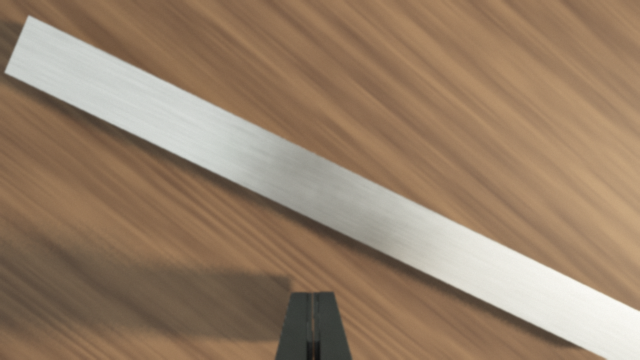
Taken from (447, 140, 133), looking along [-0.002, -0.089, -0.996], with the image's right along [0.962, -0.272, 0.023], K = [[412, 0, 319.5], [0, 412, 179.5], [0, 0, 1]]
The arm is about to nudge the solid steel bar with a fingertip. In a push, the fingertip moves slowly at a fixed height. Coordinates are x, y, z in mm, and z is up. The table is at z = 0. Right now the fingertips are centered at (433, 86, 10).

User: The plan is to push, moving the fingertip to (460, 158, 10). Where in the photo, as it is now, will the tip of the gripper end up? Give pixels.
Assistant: (336, 73)

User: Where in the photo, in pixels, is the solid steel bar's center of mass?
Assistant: (351, 202)

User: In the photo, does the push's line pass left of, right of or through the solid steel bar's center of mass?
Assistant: Left of it

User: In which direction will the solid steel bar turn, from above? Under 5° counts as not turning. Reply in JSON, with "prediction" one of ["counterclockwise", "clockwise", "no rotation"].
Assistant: {"prediction": "clockwise"}
